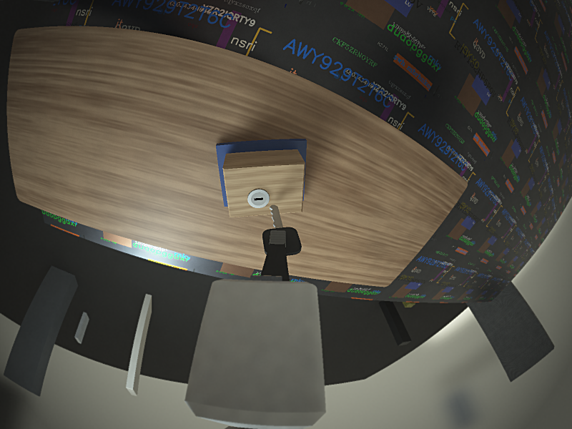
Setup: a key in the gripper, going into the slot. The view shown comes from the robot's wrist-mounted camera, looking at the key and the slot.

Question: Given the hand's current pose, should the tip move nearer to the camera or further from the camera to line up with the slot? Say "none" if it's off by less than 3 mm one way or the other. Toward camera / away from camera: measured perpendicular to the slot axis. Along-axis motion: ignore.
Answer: nearer
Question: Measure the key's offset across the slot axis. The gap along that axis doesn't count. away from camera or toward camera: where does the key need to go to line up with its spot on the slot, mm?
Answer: toward camera, 8.1 mm
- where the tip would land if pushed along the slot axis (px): [272, 204]
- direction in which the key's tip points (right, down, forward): [-0.18, -0.61, 0.77]
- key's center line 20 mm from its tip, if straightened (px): [275, 218]
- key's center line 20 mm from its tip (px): [276, 219]
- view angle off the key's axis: 37°
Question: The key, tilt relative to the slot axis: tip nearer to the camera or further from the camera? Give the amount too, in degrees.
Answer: 3° nearer
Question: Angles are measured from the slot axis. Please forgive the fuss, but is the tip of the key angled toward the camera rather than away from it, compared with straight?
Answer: Yes
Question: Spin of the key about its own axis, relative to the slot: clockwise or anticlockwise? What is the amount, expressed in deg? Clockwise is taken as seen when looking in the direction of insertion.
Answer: Can't tell exactly from this view: probably between 7° clockwise and 25° anticlockwise. A closer look or another angle would help.
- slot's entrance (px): [258, 199]
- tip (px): [273, 205]
